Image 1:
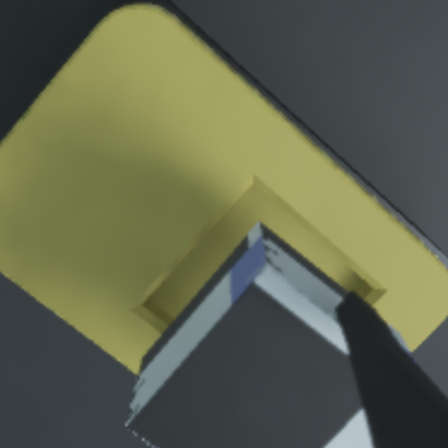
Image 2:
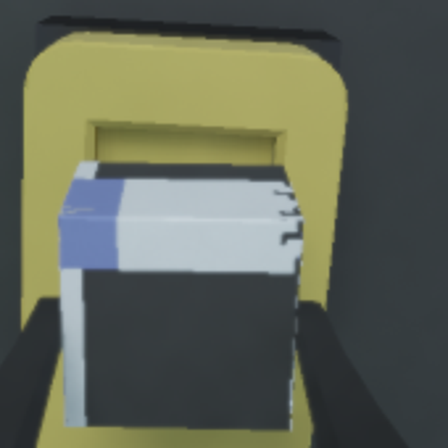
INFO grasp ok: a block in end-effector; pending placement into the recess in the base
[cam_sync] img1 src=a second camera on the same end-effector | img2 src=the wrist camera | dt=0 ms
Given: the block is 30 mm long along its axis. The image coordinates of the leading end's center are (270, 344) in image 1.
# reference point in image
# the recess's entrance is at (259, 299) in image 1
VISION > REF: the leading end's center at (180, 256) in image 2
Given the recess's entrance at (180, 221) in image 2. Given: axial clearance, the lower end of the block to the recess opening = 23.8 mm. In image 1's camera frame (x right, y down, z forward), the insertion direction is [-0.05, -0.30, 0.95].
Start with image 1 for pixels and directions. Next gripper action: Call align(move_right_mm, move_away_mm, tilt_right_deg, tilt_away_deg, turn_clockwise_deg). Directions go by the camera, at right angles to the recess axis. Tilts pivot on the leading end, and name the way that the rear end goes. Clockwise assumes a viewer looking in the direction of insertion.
align(-0.3, -0.5, 2, 2, 2)
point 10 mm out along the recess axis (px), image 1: (262, 316)
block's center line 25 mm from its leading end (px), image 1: (278, 401)
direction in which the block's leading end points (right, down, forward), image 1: [-0.01, -0.27, 0.96]
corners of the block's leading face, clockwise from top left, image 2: (80, 161), (283, 164), (273, 344), (84, 341)
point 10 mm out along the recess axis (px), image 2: (180, 235)
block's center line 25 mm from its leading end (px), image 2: (179, 315)
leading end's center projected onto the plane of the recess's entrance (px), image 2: (180, 218)
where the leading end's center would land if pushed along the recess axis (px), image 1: (260, 301)
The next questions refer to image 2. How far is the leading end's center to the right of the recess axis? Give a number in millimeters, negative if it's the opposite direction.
0.0
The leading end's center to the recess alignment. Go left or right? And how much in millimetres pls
0.0 mm
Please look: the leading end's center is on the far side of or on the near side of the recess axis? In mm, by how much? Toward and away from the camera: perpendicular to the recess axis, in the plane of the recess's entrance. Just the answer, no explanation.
near side, 0.6 mm
